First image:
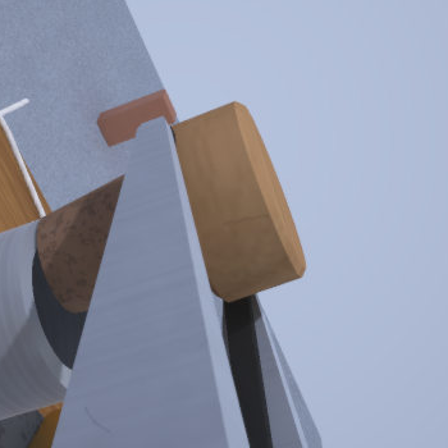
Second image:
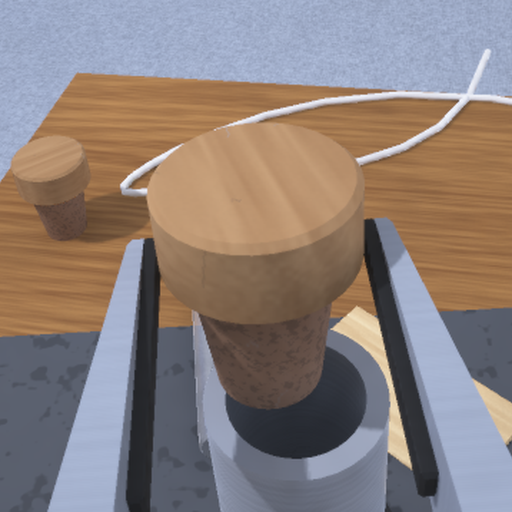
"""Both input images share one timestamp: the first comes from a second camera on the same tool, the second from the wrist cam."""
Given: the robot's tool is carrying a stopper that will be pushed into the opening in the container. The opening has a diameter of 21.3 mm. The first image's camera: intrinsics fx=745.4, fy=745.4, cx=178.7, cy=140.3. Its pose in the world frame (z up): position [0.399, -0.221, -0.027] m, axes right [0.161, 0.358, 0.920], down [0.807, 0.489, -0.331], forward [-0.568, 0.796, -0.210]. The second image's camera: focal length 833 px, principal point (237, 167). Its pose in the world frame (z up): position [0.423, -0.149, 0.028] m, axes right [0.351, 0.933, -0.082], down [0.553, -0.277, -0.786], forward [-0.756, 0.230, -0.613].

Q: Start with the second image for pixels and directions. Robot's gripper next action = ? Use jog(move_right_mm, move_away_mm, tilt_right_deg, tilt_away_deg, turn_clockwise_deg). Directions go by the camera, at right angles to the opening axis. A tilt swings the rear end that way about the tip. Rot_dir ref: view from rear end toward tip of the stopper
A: jog(3.6, -5.3, 0, -3, 0)
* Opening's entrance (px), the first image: (66, 304)
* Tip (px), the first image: (61, 263)
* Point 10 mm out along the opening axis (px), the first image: (124, 285)
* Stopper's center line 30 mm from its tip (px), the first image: (236, 199)
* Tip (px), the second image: (269, 366)
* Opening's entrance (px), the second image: (295, 395)
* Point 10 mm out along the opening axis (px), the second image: (292, 352)
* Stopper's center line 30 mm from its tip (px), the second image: (257, 214)
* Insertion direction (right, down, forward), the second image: [0.08, 0.79, 0.61]
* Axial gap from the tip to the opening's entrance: 0.5 mm
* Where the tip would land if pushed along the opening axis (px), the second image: (269, 368)
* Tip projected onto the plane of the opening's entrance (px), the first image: (58, 264)
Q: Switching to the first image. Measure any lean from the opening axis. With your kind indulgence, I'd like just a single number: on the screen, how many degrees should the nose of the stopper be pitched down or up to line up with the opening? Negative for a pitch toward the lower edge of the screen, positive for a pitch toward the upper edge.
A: +1.6°
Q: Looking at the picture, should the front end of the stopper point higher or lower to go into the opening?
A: higher
